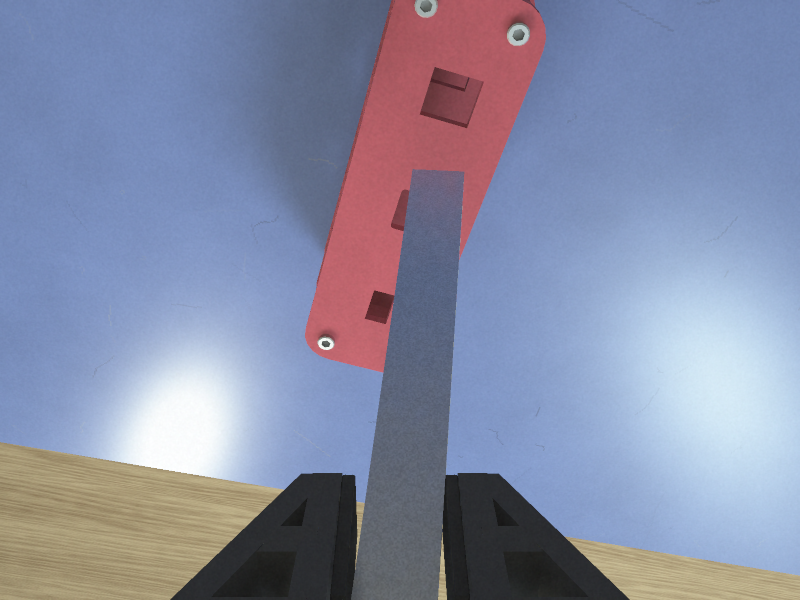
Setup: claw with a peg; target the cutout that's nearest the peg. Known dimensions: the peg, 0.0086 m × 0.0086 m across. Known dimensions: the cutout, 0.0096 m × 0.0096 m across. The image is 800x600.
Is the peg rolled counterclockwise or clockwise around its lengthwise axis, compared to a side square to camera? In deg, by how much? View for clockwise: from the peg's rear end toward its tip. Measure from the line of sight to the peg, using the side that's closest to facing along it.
Counterclockwise, 3 degrees
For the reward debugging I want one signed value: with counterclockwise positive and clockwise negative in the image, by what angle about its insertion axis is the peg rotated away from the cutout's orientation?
16°
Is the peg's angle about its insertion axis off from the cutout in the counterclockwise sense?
Yes.
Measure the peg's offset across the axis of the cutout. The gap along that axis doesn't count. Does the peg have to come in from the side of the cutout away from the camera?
Yes
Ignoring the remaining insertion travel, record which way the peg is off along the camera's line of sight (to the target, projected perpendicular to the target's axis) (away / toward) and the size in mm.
Away, 7 mm
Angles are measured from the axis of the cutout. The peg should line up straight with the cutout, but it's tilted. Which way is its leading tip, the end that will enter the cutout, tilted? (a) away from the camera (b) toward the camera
b
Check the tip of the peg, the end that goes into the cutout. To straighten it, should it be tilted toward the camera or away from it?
Away from it
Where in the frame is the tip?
(437, 191)
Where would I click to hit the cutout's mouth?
(451, 98)
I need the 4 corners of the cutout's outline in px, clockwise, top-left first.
(434, 66), (484, 81), (467, 128), (419, 114)
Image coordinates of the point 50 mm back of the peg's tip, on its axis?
(412, 440)
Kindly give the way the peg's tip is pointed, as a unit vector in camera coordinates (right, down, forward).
[0.10, -0.72, 0.69]
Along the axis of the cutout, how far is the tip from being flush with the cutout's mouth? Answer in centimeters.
2.3 cm
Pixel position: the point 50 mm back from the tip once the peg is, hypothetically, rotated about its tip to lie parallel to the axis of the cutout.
(435, 394)
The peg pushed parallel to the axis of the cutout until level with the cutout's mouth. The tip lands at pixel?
(438, 134)
